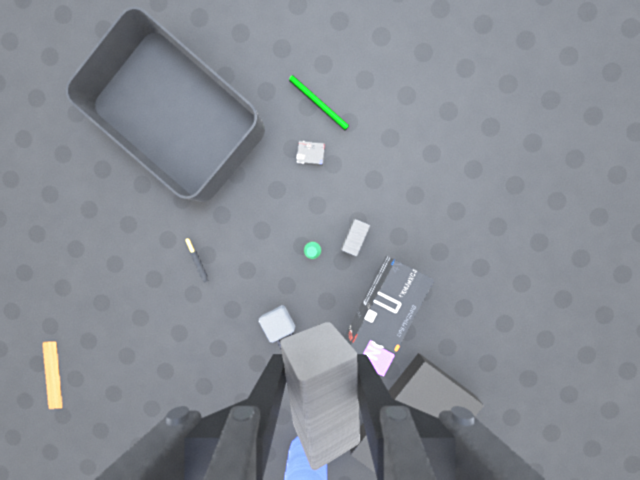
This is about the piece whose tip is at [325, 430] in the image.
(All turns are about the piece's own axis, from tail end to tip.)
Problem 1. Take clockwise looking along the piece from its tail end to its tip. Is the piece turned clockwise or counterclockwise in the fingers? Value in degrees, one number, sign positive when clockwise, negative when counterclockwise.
-26
